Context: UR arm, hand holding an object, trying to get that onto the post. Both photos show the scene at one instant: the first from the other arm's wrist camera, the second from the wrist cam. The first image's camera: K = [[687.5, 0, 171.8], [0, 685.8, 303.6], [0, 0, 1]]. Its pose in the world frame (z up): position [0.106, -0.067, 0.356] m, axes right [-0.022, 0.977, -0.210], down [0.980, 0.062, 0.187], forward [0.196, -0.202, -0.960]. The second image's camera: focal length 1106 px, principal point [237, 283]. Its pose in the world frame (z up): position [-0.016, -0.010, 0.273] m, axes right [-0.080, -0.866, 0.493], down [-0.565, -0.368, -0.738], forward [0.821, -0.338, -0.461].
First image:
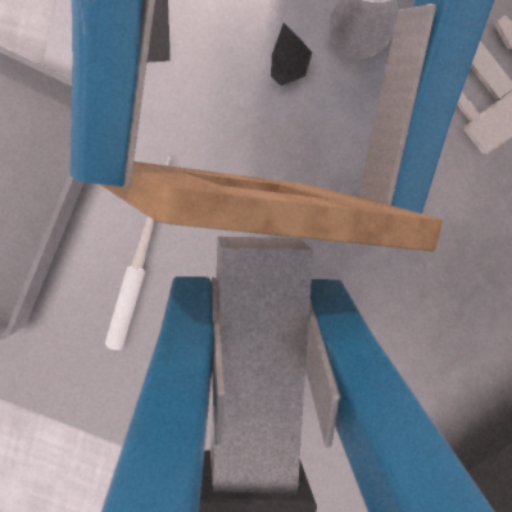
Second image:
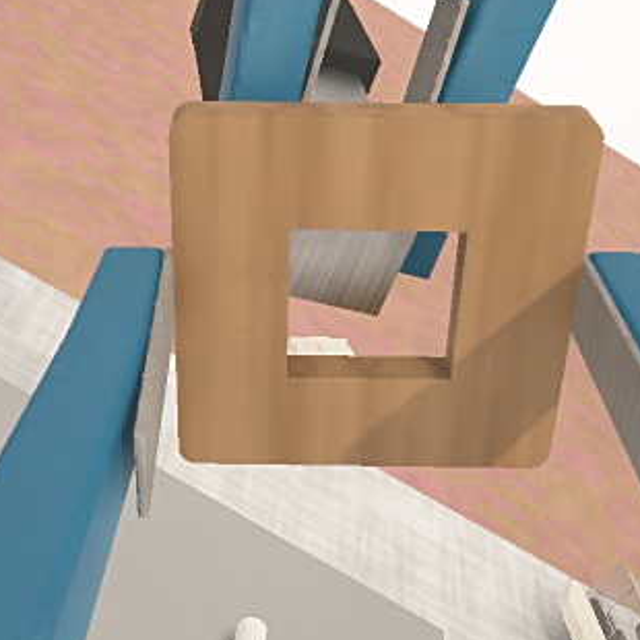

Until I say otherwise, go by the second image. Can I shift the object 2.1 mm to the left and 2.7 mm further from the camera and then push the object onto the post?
Not yet. That move goes the wrong way. Swing the object's back end 5° to the right and 6° further from the camera, pivoting on its leading end. Roll it 18° clockwise, as seen from its back end. Move the object 2.1 mm to the left and 2.7 mm nearer to the camera. Then push it straight on.
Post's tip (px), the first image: [262, 242]
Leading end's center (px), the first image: [247, 213]
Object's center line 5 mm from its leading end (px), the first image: [251, 190]
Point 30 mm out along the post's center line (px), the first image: [269, 98]
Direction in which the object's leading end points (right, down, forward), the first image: [-0.15, 0.96, 0.25]
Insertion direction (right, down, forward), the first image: [-0.02, 0.97, 0.22]
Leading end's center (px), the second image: [370, 286]
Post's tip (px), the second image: [344, 254]
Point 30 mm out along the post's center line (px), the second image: [385, 377]
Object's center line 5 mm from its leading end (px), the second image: [373, 303]
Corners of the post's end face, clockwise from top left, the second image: [308, 186], [424, 217], [377, 316], [266, 290]
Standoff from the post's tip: 6.2 mm
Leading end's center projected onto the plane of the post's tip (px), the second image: [362, 264]
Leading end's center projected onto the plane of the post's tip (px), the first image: [246, 241]

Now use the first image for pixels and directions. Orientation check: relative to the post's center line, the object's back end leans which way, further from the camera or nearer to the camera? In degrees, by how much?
1° nearer

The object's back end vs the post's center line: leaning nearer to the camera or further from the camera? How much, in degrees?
1° nearer
